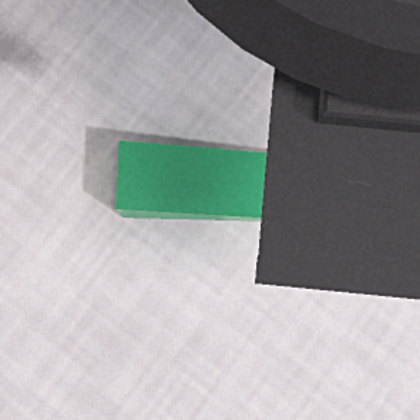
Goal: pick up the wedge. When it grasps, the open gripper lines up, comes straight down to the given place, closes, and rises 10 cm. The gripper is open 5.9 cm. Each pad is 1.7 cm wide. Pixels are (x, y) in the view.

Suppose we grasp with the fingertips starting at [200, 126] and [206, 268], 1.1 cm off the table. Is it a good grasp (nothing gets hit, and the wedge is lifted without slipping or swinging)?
Yes.
